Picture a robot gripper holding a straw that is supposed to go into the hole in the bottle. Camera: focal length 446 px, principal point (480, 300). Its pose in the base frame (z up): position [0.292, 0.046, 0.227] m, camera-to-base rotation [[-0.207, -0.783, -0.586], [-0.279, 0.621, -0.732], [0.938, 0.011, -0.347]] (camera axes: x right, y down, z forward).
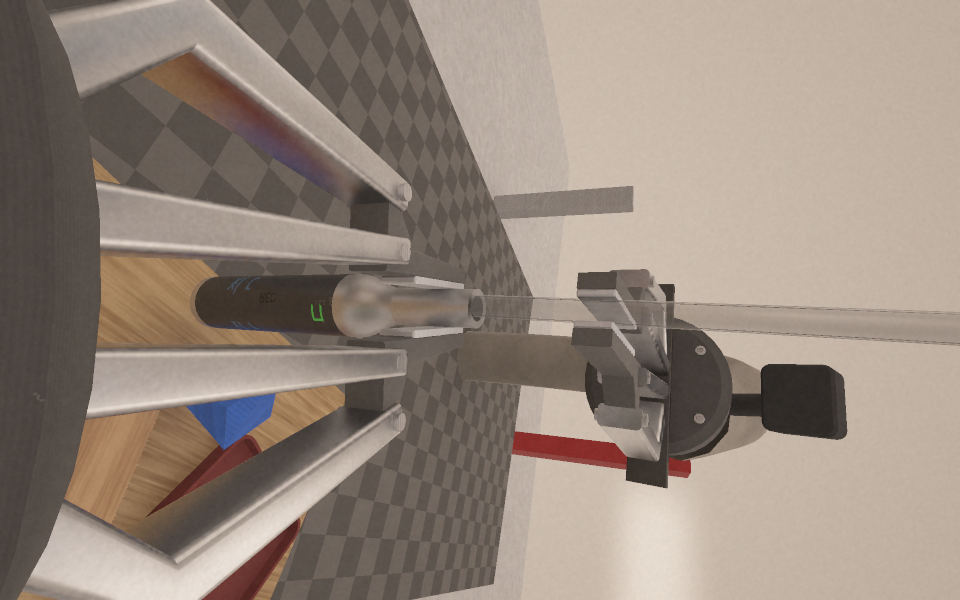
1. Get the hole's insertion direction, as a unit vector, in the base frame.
[-0.07, -0.09, -0.99]
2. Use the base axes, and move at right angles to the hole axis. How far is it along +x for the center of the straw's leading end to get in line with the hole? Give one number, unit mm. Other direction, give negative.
-3
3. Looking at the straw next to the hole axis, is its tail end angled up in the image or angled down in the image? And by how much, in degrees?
1.3° down
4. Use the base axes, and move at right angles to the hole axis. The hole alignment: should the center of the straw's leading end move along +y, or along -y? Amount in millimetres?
2 mm -y
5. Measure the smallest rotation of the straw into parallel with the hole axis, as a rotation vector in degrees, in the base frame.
[0, 2, 0]
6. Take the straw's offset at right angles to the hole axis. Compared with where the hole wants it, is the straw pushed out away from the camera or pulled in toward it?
Pulled in
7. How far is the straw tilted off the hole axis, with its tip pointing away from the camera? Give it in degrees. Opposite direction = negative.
-1.3
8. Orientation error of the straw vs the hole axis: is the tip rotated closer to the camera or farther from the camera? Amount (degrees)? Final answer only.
1.3° closer
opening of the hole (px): (477, 308)
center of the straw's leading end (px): (476, 305)
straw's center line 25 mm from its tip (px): (550, 309)
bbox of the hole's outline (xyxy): [471, 295, 483, 321]
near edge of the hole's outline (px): (471, 308)
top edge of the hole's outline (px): (477, 295)
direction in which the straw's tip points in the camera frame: [-0.90, -0.04, 0.44]
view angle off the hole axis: 62.6°
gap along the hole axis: 1 mm
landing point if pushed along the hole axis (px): (472, 305)
